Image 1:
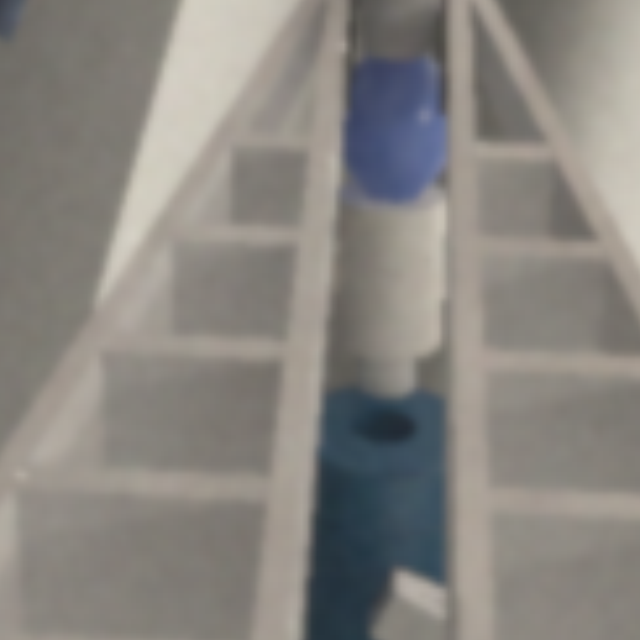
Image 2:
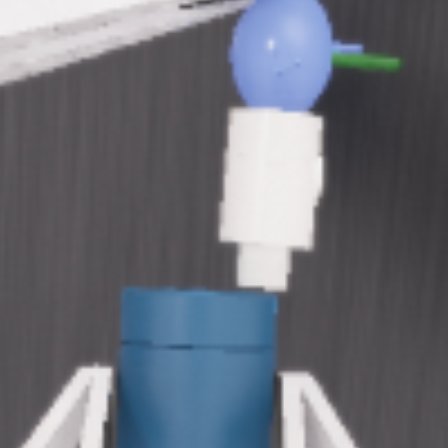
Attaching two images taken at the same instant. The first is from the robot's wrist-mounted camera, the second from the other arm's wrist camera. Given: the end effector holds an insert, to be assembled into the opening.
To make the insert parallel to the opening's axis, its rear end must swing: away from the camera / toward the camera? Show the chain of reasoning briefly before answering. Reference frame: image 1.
If it were straight, the insert would be seen about 63° from end-on
It's seen about 65° from end-on
Its rear end leans 65 - 63 = 2° away from the camera, so its tip points toward the camera
Final answer: Toward
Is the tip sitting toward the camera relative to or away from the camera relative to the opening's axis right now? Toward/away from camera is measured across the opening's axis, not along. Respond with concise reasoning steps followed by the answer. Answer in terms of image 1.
Image 1: tip at [385, 384], opening at [383, 426]
Image 2: tip at [261, 287], opening at [199, 290]
Let g be the gap along the axis, d the offset away from image 1's camera, and s the offset to the right in image 1
s ≈ 0.0 mm
In image 1 it looks 3.9 mm out along the axis: 0.88 g + 0.48 d = 3.9
In image 2 it looks 6.9 mm across the axis (right is positive): 1.0 d = 6.9
Solving: g = 0.7 mm, d = 6.9 mm
Final answer: Away
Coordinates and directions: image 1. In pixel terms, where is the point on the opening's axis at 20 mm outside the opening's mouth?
[392, 226]
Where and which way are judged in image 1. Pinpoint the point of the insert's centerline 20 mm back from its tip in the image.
[392, 188]
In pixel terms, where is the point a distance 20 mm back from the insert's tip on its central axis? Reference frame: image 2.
[277, 110]
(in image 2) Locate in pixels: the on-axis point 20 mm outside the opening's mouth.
[206, 112]
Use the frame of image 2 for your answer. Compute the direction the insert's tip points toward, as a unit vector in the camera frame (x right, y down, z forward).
[-0.09, 1.00, 0.00]
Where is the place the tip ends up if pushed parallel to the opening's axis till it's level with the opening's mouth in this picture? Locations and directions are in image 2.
[261, 293]
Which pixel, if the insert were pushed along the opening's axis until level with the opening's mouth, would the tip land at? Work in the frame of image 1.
[385, 390]
